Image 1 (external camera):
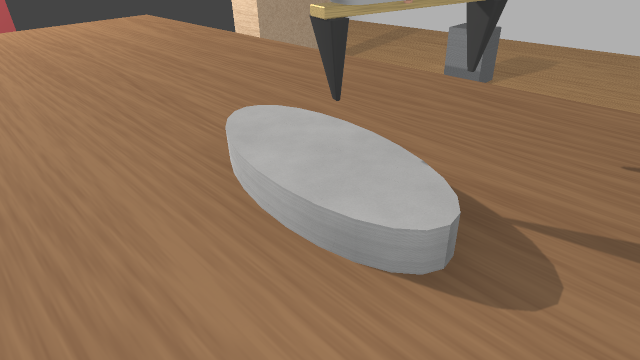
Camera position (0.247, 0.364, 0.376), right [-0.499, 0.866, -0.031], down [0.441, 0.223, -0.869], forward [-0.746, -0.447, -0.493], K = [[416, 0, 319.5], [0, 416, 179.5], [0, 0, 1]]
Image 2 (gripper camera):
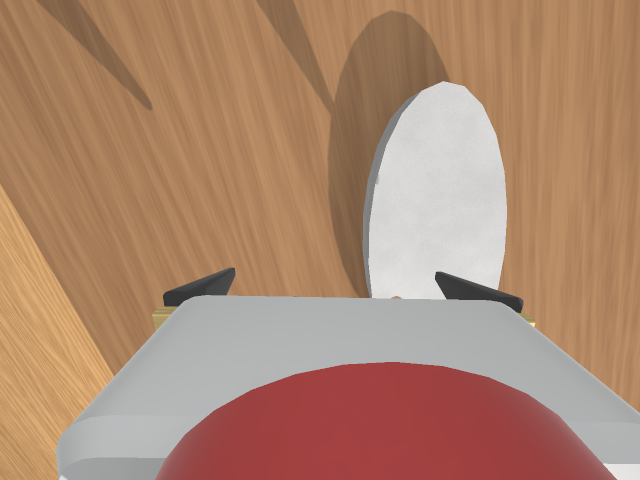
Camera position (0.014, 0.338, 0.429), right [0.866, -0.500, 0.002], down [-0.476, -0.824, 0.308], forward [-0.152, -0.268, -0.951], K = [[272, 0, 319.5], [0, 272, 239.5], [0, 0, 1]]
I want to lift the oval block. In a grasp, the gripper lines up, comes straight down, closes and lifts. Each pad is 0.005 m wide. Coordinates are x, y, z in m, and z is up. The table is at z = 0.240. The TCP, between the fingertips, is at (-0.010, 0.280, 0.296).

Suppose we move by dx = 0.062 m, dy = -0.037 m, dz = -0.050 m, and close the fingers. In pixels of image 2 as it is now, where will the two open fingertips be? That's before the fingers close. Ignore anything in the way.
(358, 243) and (507, 246)

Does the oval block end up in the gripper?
Yes.

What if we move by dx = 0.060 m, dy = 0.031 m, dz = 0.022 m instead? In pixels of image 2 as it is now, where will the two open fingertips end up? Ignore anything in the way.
(298, 162) and (569, 168)

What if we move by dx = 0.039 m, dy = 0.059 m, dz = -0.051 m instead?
(254, 136) and (422, 139)

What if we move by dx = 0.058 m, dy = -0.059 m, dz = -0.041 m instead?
(368, 276) and (520, 278)
